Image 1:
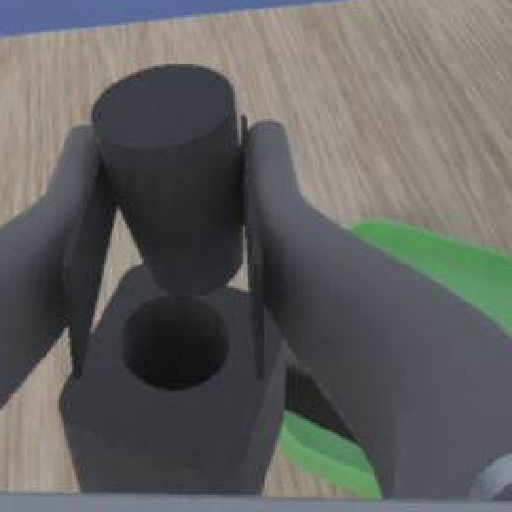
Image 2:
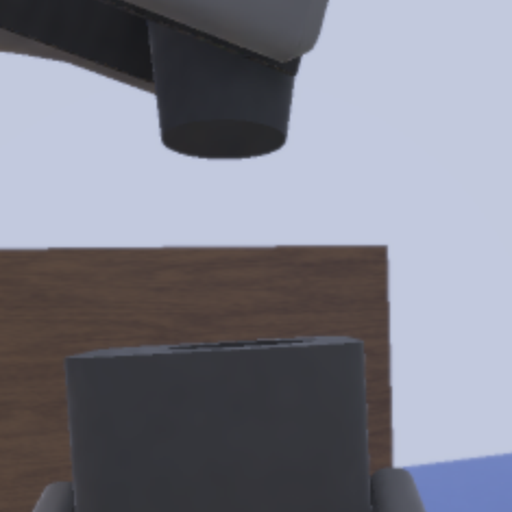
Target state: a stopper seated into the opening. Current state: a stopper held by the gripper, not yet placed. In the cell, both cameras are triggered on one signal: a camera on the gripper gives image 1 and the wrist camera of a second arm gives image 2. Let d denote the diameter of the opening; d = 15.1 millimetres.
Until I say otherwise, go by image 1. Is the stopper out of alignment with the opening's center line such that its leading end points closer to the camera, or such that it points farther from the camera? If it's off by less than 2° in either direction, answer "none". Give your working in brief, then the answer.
If it were straight, the stopper would be seen about 39° from end-on
It's seen about 46° from end-on
Its rear end leans 46 - 39 = 7° farther from the camera, so its leading end points closer to the camera
Answer: closer
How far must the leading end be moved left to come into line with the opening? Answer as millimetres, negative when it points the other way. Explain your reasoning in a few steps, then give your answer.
Leading end at [194, 258], opening at [174, 339]
Gap along the axis ≈ 19.4 mm
Pushed straight in, it lands at [200, 352]
Its miss has a component of 24.8 px right
Scale that way ≈ 7.36 px/mm
Offset = 24.8 / 7.36 = 3.4 mm
Answer: 3.4
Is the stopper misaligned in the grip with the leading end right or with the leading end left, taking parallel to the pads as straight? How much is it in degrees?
6° right
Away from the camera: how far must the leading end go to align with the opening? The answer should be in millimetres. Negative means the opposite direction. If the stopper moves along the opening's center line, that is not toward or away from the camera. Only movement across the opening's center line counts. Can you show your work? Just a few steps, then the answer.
Image 1: leading end at [194, 258], opening at [174, 339]
Image 2: leading end at [223, 140], opening at [241, 344]
Let g be the gap along the axis, d the offset away from image 1's camera, and s the offset to the right in image 1
s ≈ 3.4 mm
In image 1 it looks 9.0 mm out along the axis: 0.56 g + 0.83 d - 0.02 s = 9.0
In image 2 it looks 19.3 mm out along the axis: 1.0 g + 0.01 d - 0.03 s = 19.3
Solving: g = 19.4 mm, d = -2.2 mm
Answer: 2.2
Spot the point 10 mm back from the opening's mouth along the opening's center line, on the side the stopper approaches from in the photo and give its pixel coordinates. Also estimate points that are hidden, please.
[170, 294]
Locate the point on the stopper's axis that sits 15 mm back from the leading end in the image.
[174, 161]
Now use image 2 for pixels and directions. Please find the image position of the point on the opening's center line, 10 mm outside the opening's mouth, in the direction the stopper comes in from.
[236, 244]
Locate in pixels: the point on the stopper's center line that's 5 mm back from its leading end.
[224, 89]
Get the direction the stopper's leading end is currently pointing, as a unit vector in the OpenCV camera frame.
[-0.01, 1.00, -0.05]
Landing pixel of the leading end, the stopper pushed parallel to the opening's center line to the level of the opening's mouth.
[235, 345]
